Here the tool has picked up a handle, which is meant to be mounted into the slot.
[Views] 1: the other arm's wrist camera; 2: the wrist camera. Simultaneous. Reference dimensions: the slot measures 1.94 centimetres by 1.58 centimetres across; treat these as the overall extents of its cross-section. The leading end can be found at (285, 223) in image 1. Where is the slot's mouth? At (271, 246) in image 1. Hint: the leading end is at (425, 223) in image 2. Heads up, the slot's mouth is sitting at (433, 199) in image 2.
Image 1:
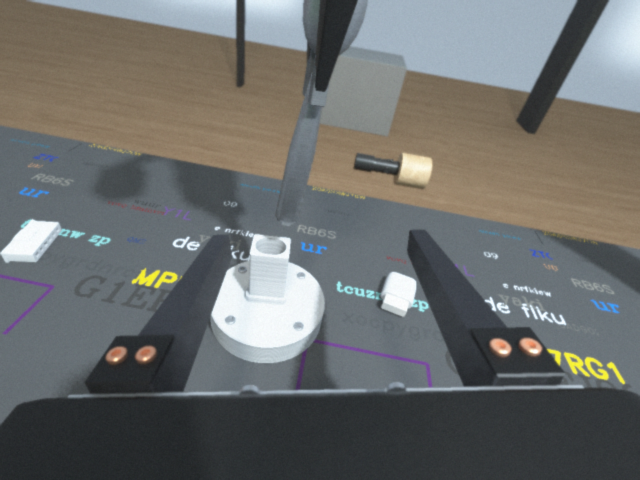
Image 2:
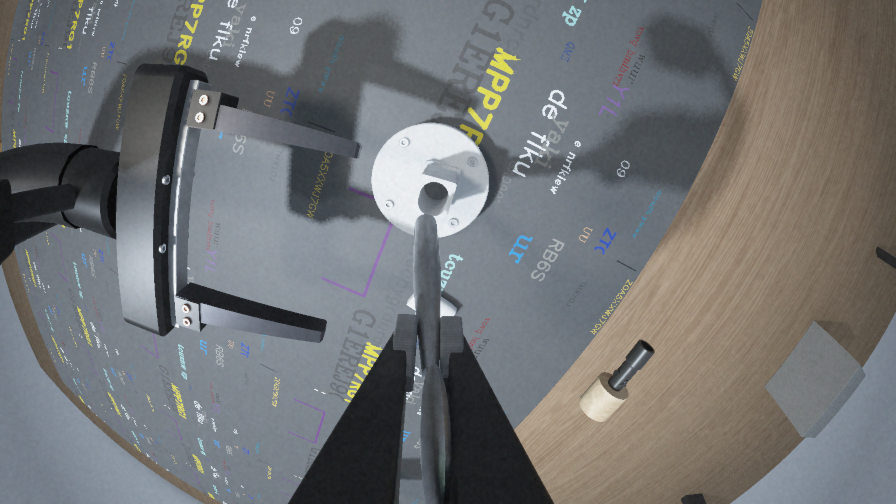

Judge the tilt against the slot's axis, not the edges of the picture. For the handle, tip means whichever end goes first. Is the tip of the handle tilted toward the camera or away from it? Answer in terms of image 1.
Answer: toward

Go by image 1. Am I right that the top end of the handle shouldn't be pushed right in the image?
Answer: Yes

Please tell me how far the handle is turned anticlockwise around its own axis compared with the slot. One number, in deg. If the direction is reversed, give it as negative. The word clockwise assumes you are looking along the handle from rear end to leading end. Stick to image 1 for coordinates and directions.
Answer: 6.6

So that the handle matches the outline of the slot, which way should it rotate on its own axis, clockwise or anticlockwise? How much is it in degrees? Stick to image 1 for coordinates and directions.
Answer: clockwise, 6.6 degrees

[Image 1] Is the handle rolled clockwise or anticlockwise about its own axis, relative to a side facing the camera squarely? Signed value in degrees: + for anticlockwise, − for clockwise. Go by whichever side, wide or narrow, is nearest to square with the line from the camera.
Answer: 9.8

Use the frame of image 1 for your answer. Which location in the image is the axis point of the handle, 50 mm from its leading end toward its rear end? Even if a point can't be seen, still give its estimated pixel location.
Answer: (304, 140)

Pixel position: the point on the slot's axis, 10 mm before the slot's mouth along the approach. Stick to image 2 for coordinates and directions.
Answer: (431, 204)

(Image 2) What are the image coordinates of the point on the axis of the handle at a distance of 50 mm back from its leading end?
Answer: (427, 285)

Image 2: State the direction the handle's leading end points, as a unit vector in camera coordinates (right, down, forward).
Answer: [-0.07, -0.52, 0.85]

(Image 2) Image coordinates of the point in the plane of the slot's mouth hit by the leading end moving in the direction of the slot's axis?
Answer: (428, 211)

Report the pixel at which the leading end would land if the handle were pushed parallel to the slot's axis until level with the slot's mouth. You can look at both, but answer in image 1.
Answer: (282, 247)
